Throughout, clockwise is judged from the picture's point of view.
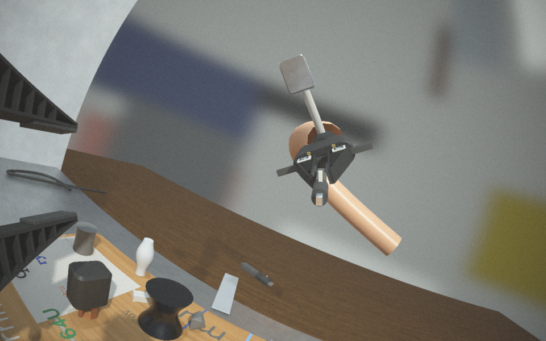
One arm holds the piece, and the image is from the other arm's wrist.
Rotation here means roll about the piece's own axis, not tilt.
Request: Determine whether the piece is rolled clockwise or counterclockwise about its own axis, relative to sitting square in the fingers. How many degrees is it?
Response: 17° clockwise
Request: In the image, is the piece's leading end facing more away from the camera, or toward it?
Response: toward
